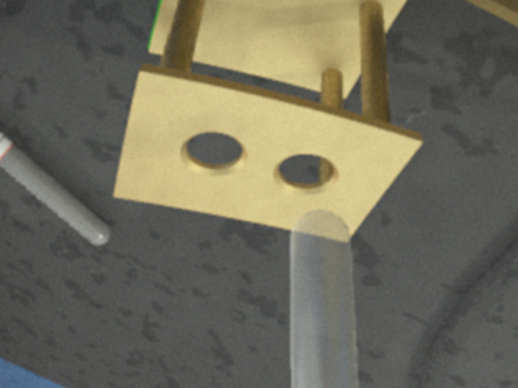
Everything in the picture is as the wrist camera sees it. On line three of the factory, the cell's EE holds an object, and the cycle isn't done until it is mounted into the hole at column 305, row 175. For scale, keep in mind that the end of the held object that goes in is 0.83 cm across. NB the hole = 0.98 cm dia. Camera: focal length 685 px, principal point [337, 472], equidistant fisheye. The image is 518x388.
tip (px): [319, 216]
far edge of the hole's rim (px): [305, 192]
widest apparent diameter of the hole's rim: 56 px
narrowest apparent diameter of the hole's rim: 35 px
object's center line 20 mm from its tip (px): [323, 338]
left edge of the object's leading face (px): [306, 216]
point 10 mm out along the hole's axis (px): [304, 219]
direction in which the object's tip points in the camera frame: [-0.03, -0.96, 0.28]
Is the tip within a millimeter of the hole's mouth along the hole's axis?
no
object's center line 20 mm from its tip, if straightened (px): [318, 339]
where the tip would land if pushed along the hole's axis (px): [321, 119]
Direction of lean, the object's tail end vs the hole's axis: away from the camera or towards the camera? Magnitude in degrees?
0 deg
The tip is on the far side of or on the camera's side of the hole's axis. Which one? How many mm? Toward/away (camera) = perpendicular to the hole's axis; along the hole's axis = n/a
camera's side, 14.2 mm
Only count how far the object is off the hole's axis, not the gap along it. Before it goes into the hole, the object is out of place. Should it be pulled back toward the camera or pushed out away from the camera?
Pushed out
